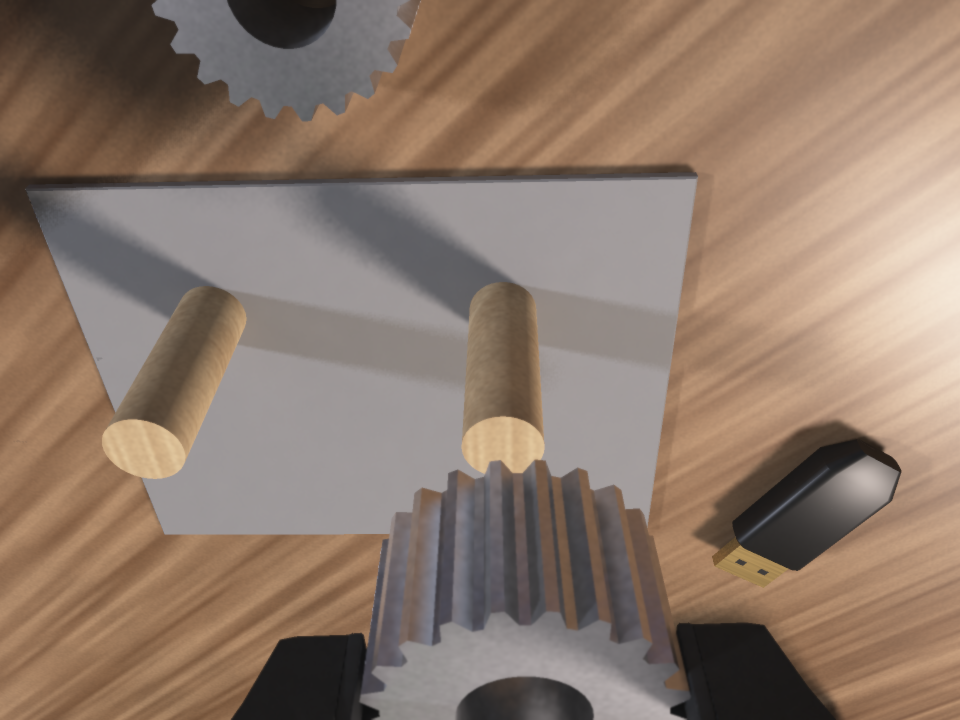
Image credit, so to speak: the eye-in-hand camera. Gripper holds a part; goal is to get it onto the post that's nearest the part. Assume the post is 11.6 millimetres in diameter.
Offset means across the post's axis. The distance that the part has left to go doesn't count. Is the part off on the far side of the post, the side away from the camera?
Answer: No

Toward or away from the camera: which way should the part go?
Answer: Away from the camera

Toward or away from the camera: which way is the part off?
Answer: Toward the camera

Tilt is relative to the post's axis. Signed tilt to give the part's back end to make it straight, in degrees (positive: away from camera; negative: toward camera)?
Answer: +3°

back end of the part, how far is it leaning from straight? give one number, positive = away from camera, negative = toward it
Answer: -3°

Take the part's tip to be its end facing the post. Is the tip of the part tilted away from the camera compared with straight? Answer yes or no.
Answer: yes

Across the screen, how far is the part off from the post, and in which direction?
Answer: 1.7 mm to the right

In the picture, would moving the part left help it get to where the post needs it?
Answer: Yes
